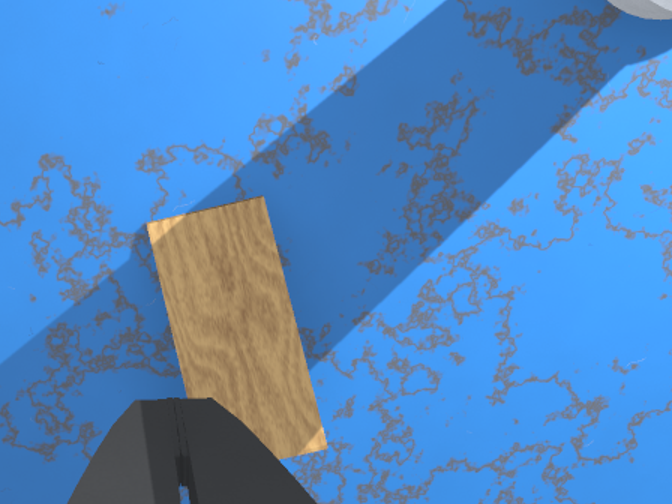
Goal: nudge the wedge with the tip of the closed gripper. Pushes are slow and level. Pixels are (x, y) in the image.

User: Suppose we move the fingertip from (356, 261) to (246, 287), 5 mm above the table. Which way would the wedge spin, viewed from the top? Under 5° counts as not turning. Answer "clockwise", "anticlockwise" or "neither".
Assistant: anticlockwise
